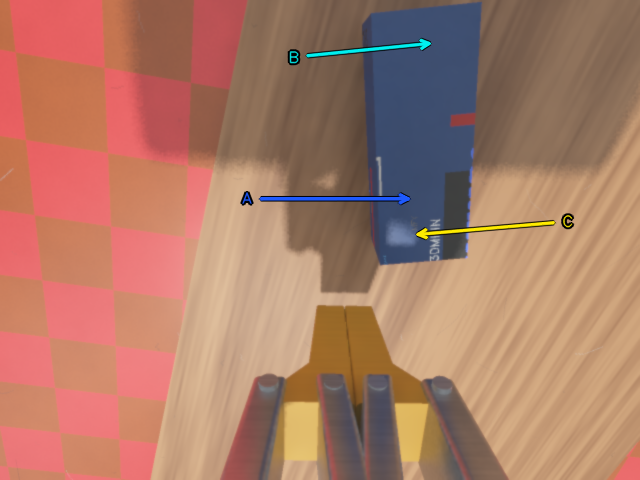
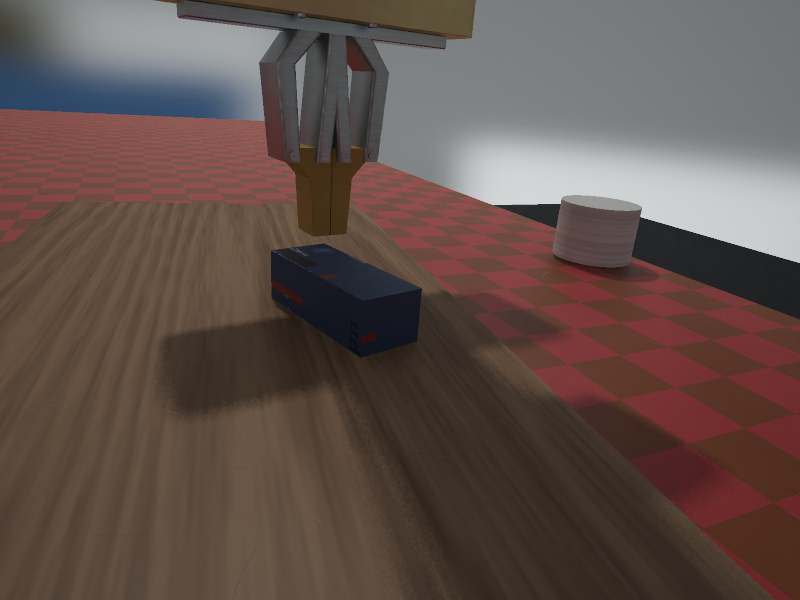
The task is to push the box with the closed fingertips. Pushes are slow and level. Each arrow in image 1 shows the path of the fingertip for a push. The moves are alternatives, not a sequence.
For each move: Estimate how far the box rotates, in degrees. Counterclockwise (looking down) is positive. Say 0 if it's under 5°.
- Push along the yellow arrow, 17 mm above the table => -30
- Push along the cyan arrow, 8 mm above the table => -36
